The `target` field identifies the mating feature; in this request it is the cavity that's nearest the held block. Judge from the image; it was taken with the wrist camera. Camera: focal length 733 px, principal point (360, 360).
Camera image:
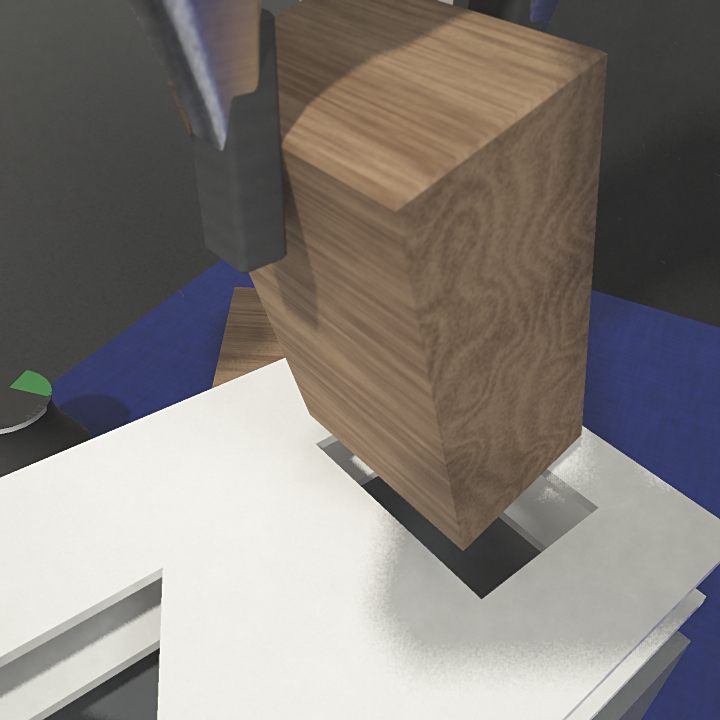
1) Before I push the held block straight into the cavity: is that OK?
No. Tilt the held block's back end 12 degrees to the right and 16 degrees away from the viewer, pivoting on its leading end. Shift the held block 4.6 mm to the right and 4.9 mm toward the viewer. Then slide it straight in.
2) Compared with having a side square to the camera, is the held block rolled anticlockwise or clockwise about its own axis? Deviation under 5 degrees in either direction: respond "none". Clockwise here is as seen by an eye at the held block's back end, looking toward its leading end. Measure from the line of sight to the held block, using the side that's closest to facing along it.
anticlockwise
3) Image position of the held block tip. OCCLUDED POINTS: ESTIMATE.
(438, 425)
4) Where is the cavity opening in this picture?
(453, 474)
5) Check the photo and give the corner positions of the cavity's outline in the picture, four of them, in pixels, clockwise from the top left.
(315, 443), (432, 383), (598, 507), (481, 599)
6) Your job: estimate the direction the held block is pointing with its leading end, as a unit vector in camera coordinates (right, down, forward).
[0.19, 0.62, 0.76]
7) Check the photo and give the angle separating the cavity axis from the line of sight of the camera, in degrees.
45 degrees
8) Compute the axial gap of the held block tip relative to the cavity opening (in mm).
7.0 mm
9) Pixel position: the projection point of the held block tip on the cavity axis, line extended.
(459, 448)
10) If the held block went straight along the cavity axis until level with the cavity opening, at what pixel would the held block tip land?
(433, 452)
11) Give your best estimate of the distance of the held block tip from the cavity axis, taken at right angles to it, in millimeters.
6.8 mm
